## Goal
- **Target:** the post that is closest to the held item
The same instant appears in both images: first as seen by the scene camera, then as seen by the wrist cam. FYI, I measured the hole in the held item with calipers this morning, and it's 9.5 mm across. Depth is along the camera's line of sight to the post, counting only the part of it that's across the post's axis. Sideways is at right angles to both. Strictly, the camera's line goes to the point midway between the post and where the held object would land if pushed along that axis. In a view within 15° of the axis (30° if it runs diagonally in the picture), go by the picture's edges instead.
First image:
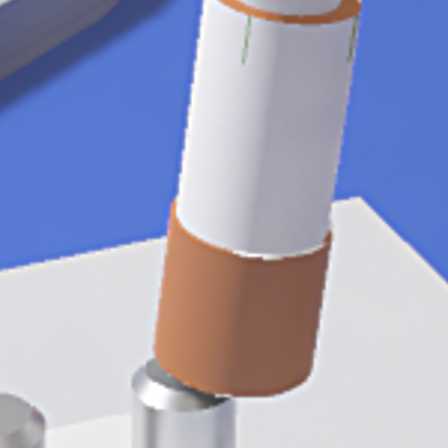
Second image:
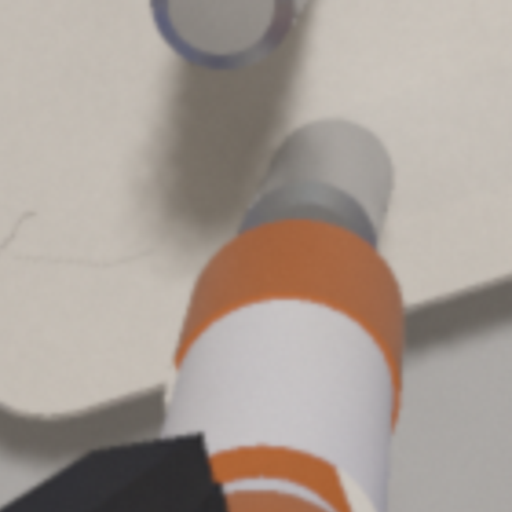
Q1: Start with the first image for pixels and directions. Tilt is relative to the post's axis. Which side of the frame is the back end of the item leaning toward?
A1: Right
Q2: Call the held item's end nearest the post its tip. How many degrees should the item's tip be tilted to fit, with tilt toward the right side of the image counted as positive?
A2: 6.4°
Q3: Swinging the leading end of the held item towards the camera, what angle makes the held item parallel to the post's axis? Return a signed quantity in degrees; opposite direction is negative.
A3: -2.3
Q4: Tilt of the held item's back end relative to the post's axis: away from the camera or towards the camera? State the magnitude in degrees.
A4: 2.3° away
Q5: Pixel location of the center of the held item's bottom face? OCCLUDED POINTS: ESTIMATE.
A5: (232, 358)
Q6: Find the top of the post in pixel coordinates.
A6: (184, 369)
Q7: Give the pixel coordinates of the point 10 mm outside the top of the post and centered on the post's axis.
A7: (185, 263)
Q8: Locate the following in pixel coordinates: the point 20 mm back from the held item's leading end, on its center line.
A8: (263, 137)
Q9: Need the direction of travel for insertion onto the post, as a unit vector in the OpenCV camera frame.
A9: [-0.01, 0.94, 0.33]
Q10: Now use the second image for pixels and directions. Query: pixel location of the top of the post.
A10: (305, 251)
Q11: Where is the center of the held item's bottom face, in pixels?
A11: (297, 316)
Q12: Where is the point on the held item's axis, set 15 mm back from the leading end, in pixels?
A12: (281, 414)
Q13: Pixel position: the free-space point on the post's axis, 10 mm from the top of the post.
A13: (291, 292)
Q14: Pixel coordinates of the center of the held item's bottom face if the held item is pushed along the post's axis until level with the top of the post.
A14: (299, 311)
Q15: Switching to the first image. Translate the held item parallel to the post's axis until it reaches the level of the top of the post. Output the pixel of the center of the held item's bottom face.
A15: (232, 370)
